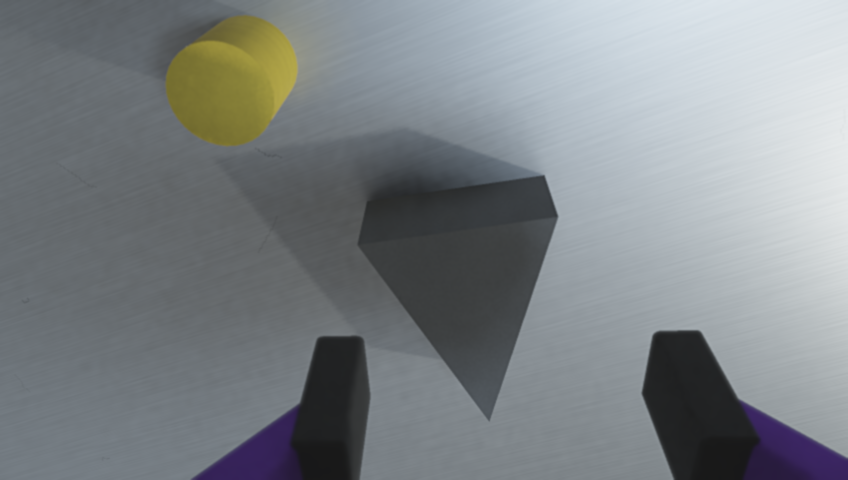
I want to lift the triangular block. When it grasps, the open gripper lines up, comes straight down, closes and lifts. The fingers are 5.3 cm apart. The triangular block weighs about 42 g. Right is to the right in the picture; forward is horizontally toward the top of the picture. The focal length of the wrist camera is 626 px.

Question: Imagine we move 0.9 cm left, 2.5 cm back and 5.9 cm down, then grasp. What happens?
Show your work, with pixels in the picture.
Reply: Open fingertips: (362, 293) and (543, 289)
Their height above the table: 1.7 cm
Way in: clear.
The fingers overlap it by 0.8 cm from their tips.
Width at the pads: 3.9 cm
Once gripped, the pads press on it about 20° from head-on.
Weight: about 42 g
Center of mass: (467, 278), 0.2 cm horizontally from the middle of where it's gripped
The pads can hold that.
Answer: It's held firmly, and lifts cleanly.

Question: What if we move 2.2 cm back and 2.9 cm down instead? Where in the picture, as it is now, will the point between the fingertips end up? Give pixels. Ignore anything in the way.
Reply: (489, 350)

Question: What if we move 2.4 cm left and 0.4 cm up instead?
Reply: (378, 377)

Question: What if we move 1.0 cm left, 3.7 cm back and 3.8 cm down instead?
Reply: (448, 371)

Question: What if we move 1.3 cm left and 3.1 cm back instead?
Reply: (434, 471)

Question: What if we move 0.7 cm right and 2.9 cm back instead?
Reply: (529, 468)

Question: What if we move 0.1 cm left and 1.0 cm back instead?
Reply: (496, 403)
